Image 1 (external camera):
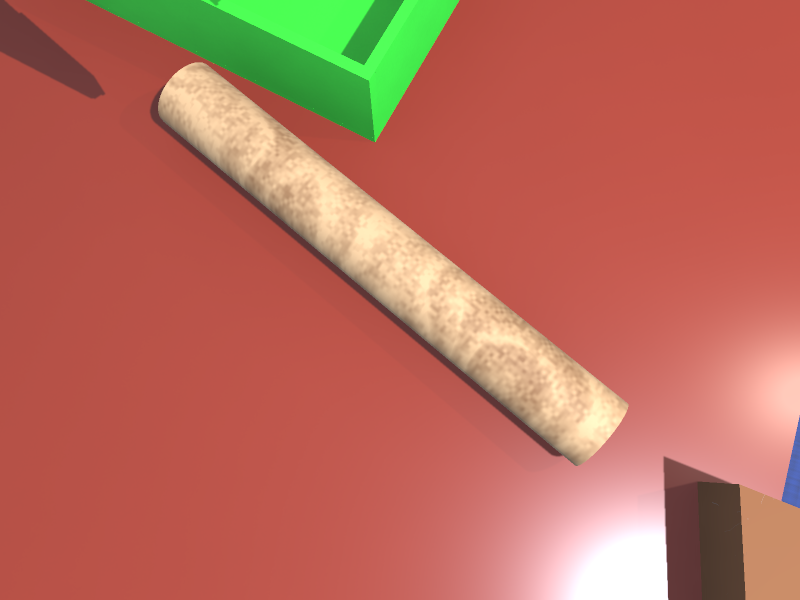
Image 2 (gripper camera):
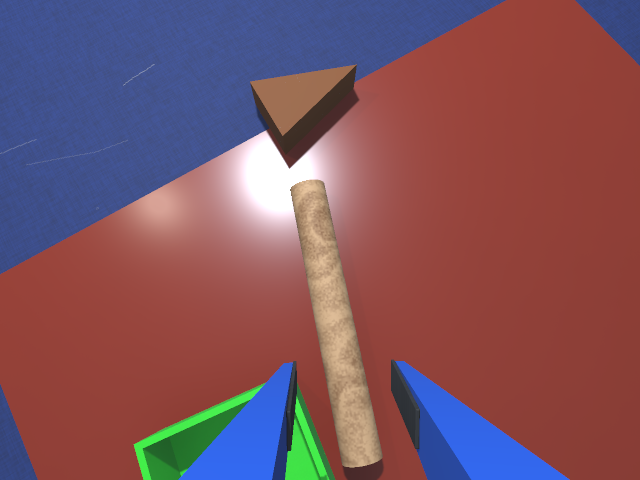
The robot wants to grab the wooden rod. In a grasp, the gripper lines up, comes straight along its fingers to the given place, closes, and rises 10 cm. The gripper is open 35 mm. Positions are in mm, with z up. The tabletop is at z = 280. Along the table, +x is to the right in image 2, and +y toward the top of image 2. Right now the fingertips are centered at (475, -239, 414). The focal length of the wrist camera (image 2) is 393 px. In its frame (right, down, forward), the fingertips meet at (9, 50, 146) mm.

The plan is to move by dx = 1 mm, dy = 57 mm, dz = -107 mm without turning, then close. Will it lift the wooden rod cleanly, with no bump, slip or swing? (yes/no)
no

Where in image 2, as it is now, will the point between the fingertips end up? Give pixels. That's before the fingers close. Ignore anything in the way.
(334, 275)

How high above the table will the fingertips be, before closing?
27 mm
